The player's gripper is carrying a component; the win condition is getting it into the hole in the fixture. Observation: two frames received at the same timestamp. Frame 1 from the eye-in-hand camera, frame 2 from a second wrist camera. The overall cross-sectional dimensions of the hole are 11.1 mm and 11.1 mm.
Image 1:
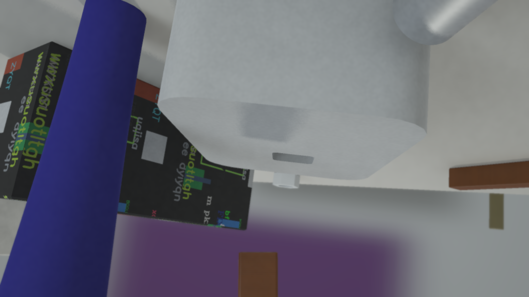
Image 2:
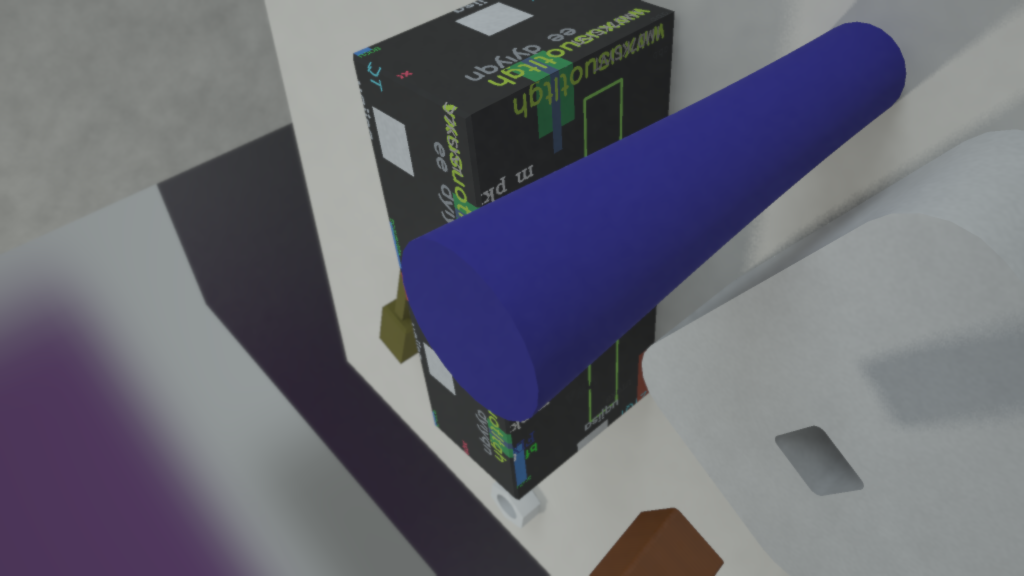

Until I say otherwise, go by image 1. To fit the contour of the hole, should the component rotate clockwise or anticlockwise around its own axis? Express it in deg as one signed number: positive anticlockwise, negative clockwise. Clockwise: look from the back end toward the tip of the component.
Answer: 2
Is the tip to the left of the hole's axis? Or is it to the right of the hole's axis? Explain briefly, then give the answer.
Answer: Tip at (258, 252), hole at (292, 158)
Gap along the axis ≈ 25.7 mm
Pushed straight in, it lands at (270, 155)
Its miss has a component of 22.6 px to the left
Scale that way ≈ 3.69 px/mm
Offset = 22.6 / 3.69 = 6.1 mm
Answer: left
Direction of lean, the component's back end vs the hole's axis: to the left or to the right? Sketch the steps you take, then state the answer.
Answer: Tip at (258, 252)
10 mm back along its center line: (258, 293)
If it were straight, that would be at (253, 292)
The difference has a component of 4.9 px to the right
At about 3.94 px/mm, that's 4.9 / 3.94 = 1.2 mm
Its back end leans asin(1.2 / 10) = 7° that way, so its tip points to the left
Answer: right
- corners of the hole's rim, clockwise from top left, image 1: (272, 152), (314, 156), (311, 164), (272, 159)
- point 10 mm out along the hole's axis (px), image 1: (288, 195)
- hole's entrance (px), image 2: (817, 461)
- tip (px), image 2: (680, 536)
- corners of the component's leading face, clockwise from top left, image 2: (638, 511), (676, 506), (726, 564), (684, 564)
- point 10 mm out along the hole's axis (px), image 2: (777, 503)
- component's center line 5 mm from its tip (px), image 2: (659, 564)
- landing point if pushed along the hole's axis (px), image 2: (792, 427)
